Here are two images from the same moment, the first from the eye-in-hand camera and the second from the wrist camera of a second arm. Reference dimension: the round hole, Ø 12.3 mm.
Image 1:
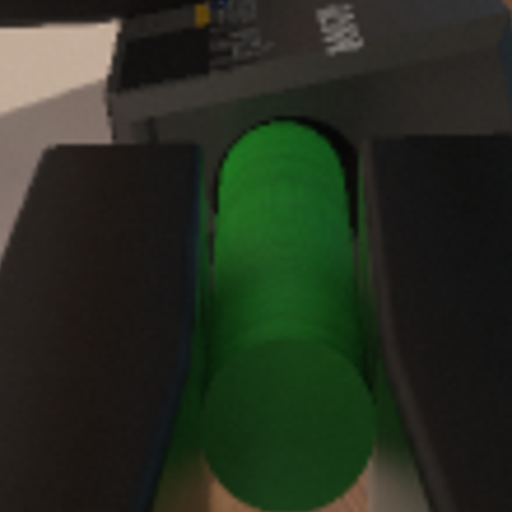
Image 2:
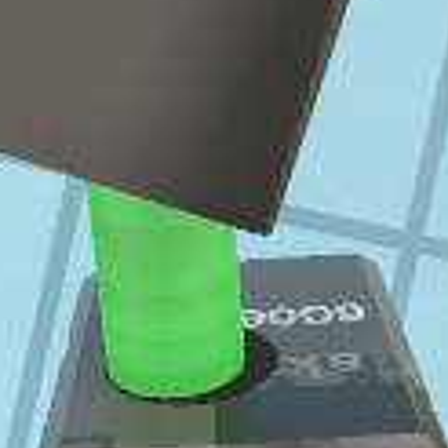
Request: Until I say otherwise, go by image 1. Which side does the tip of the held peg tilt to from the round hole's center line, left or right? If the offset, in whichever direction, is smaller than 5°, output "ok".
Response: ok

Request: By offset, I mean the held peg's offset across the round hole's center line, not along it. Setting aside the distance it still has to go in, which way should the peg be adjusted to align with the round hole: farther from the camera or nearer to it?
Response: Farther

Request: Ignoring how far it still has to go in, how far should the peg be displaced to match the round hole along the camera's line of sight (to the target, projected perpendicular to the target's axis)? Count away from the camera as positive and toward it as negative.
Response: +1.0 mm
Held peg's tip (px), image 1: (282, 184)
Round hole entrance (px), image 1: (291, 194)
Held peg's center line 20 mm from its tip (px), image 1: (284, 308)
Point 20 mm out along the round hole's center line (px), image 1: (310, 320)
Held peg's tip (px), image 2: (176, 360)
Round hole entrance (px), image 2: (191, 361)
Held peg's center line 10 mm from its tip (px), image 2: (163, 228)
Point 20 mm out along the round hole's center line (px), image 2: (170, 82)
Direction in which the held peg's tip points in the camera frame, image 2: [0.08, 0.94, 0.33]
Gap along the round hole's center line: 0.4 mm
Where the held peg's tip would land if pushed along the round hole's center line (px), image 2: (176, 365)
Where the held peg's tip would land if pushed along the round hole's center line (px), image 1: (281, 183)
